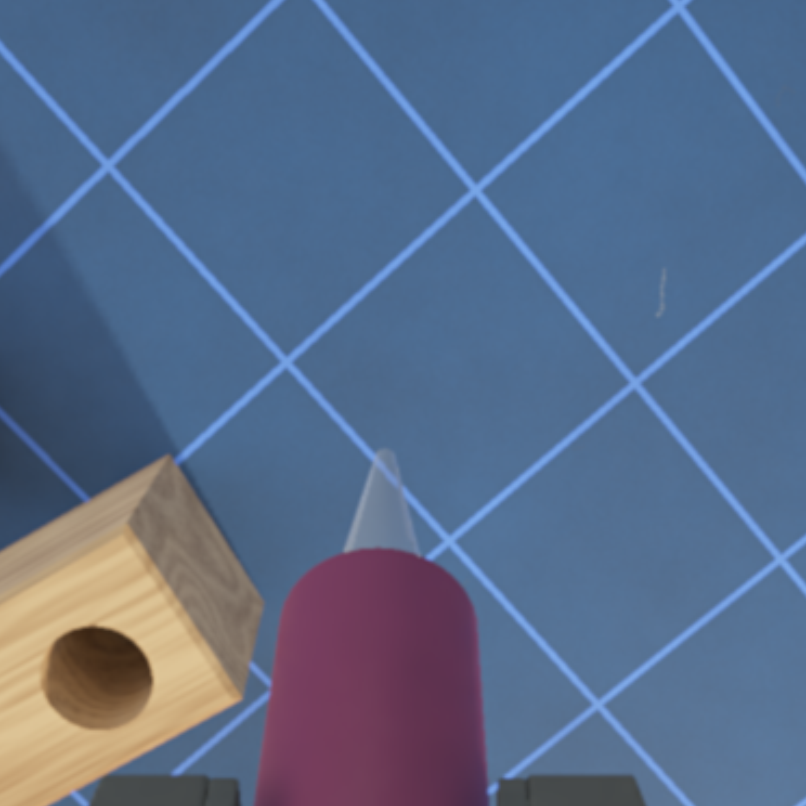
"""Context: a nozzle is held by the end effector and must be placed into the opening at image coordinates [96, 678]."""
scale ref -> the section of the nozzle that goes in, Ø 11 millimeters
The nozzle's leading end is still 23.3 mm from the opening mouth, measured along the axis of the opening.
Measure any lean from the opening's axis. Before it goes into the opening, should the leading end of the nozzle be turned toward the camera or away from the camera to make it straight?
away
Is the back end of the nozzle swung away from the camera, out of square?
Yes
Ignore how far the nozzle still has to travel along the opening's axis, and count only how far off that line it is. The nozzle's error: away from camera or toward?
Toward the camera.
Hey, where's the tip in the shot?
x=385, y=457
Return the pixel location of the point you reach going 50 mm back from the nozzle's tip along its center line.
x=375, y=723
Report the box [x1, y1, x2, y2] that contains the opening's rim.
[39, 625, 153, 730]
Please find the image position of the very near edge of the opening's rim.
x=111, y=628
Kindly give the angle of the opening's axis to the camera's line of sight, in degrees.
24 deg
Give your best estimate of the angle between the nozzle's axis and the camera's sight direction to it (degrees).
27 deg
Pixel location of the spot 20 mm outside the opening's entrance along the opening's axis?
x=67, y=736
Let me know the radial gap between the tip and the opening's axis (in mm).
54.4 mm
